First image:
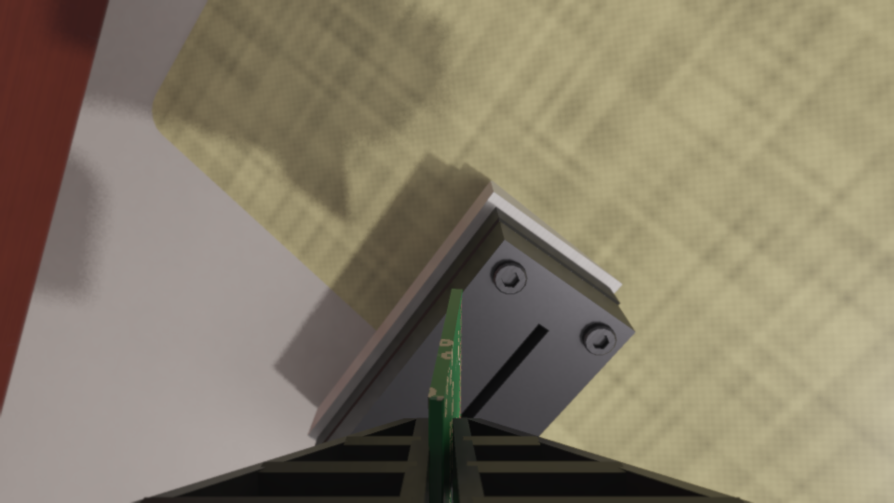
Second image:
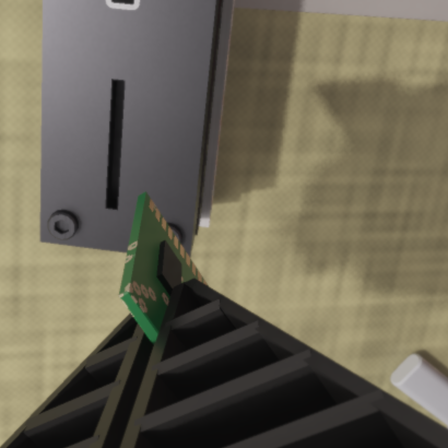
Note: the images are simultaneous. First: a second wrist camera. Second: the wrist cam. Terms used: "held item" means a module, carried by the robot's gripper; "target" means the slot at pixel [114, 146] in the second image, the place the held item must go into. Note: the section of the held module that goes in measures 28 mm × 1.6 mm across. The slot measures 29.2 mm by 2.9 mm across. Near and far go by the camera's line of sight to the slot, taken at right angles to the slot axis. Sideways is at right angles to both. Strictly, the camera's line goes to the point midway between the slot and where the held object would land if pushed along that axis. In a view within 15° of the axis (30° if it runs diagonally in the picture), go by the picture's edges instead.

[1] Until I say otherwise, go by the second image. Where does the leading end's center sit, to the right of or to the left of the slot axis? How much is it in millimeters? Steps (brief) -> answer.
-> Leading end at [184, 256], slot at [114, 146]
Gap along the axis ≈ 28.2 mm
Pushed straight in, it lands at [197, 195]
Its miss has a component of 95.2 px to the right
Scale that way ≈ 4.68 px/mm
Offset = 95.2 / 4.68 = 20.3 mm
Final answer: right, 20.3 mm
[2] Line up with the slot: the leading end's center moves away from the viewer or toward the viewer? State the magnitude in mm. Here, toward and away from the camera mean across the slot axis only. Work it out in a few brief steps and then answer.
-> The second image: leading end at [184, 256], slot at [114, 146]
The first image: leading end at [456, 371], slot at [501, 376]
Let g be the gap along the axis, d the offset away from the second image's camera, and s the offset to the right in the second image
s ≈ 20.3 mm
In the second image it looks 9.8 mm out along the axis: 0.37 g + 0.91 d - 0.17 s = 9.8
In the first image it looks -1.7 mm out along the axis: 0.52 g - 0.41 d - 0.75 s = -1.7
Solving: g = 28.4 mm, d = 3.0 mm
Final answer: toward, 3.0 mm
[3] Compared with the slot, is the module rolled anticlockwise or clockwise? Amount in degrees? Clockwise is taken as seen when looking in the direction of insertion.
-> anticlockwise, 36°
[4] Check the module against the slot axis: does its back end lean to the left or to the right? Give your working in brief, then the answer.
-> Leading end at [184, 256]
10 mm back along its center line: [183, 285]
If it were straight, that would be at [177, 284]
The difference has a component of 5.4 px to the right
At about 6.13 px/mm, that's 5.4 / 6.13 = 0.9 mm
Its back end leans asin(0.9 / 10) = 5° that way, so its leading end points to the left
Final answer: right
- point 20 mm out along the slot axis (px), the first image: [510, 435]
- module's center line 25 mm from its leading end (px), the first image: [442, 471]
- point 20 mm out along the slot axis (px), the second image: [93, 180]
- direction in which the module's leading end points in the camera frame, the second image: [0.02, -0.35, 0.93]
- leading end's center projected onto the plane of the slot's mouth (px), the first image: [455, 299]
